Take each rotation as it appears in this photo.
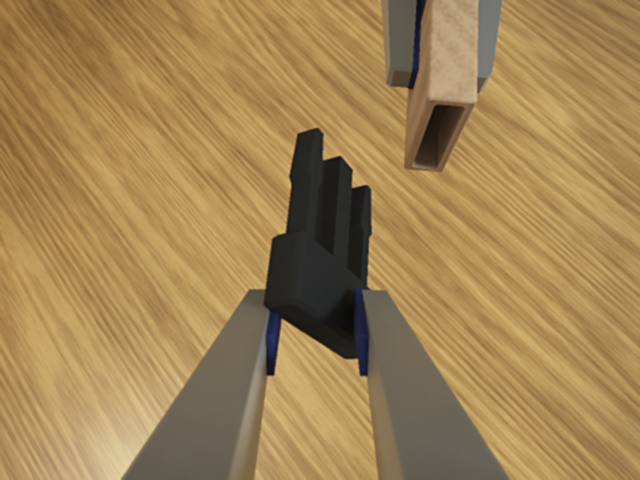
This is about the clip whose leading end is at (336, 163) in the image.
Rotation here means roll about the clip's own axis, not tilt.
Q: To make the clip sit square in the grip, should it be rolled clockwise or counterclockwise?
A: clockwise
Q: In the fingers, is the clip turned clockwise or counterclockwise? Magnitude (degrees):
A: 30 degrees counterclockwise
